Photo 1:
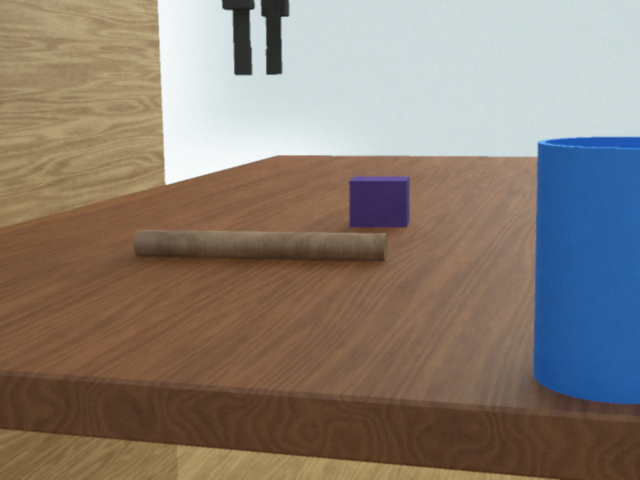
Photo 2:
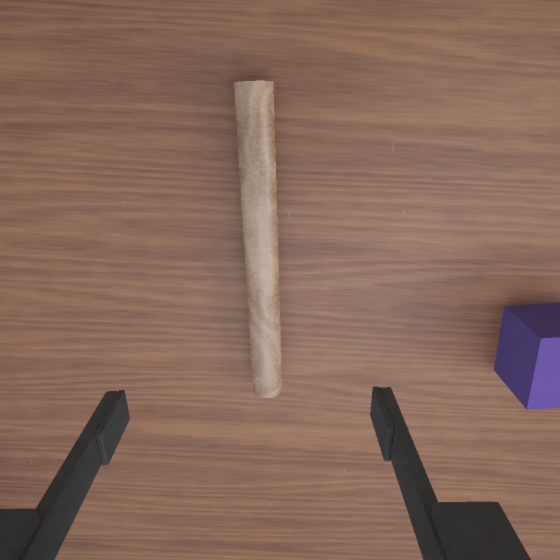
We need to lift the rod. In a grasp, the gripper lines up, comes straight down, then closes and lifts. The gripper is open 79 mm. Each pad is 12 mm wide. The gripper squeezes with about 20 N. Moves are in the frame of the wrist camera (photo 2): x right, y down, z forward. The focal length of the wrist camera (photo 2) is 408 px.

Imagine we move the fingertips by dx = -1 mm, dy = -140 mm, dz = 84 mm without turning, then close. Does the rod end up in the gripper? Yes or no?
Yes

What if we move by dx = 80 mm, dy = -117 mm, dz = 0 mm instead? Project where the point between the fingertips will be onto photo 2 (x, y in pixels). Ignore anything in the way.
(495, 43)

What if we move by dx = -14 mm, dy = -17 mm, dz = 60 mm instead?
(228, 328)

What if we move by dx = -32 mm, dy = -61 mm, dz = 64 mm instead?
(192, 236)
